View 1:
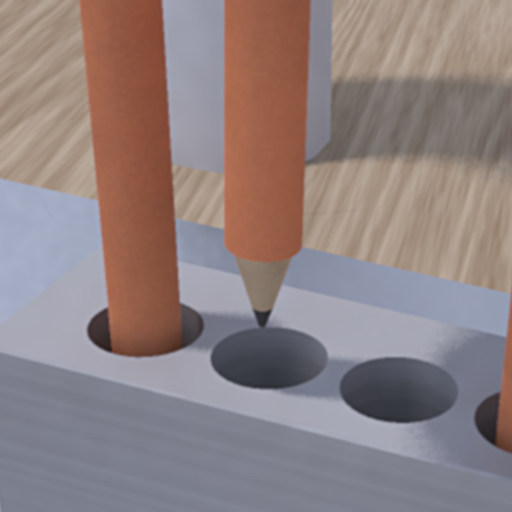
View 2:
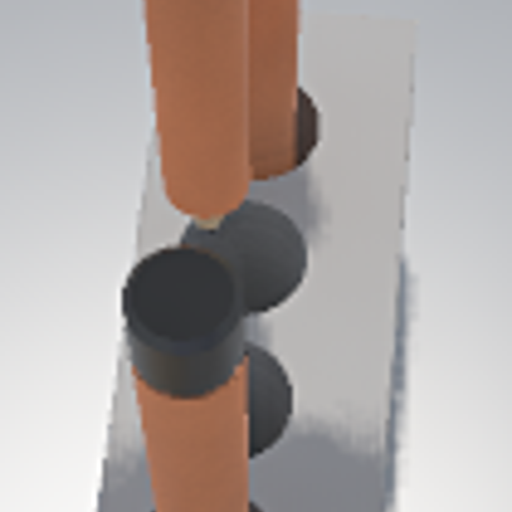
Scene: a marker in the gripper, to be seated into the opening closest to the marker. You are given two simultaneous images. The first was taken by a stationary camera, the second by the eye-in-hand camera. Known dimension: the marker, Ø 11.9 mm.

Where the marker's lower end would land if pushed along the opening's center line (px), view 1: (263, 371)
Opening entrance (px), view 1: (269, 357)
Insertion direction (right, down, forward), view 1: [-0.08, 0.84, 0.54]
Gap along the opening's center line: 8.9 mm
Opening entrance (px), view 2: (241, 257)
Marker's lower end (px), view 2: (209, 230)
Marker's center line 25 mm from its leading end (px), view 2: (204, 140)

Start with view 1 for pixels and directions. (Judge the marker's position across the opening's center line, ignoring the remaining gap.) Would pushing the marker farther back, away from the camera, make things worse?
No

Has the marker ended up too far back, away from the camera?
No

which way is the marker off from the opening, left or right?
left

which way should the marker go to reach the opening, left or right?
right
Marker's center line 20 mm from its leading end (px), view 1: (264, 213)
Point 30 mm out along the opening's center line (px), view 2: (239, 148)
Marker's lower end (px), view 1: (262, 325)
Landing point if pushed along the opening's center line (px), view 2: (211, 260)
